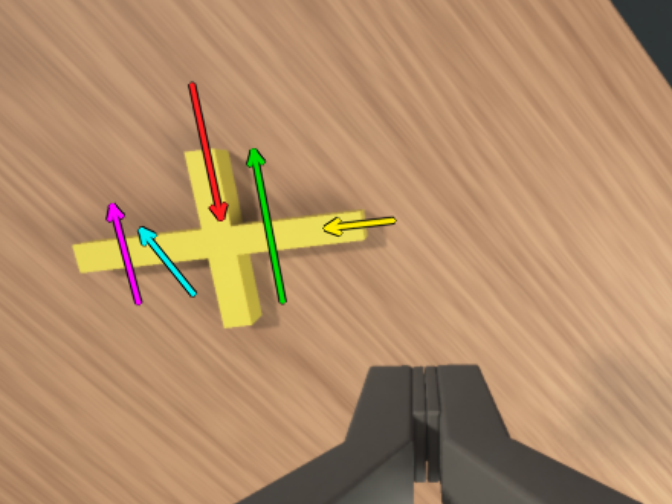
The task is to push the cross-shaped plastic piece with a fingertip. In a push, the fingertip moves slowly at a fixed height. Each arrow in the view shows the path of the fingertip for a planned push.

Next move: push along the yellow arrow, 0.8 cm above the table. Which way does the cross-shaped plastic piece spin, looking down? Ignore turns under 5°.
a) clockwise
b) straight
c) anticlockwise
b
